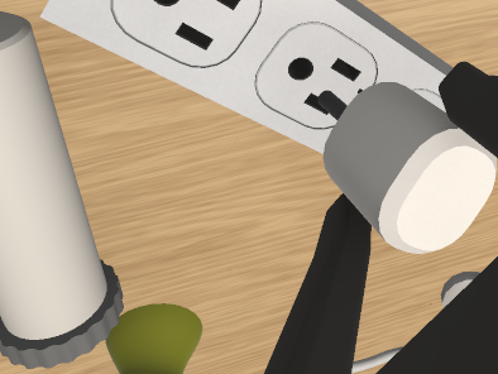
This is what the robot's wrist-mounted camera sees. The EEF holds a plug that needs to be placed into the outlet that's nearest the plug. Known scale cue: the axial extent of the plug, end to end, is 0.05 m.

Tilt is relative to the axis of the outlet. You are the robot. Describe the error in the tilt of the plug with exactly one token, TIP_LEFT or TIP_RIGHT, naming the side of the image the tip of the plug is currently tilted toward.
TIP_LEFT

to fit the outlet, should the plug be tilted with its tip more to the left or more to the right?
right

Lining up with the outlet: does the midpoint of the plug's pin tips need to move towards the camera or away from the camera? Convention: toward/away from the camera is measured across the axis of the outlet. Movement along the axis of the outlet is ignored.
towards

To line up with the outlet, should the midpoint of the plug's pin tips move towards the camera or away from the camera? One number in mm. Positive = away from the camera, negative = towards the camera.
-8.9
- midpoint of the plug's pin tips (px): [340, 106]
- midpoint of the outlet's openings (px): [318, 78]
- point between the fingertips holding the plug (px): [403, 152]
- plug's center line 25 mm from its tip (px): [385, 145]
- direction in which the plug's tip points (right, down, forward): [-0.48, -0.40, 0.78]
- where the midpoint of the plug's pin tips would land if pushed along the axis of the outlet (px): [337, 99]
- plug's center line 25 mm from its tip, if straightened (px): [363, 158]
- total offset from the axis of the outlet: 9.3 mm
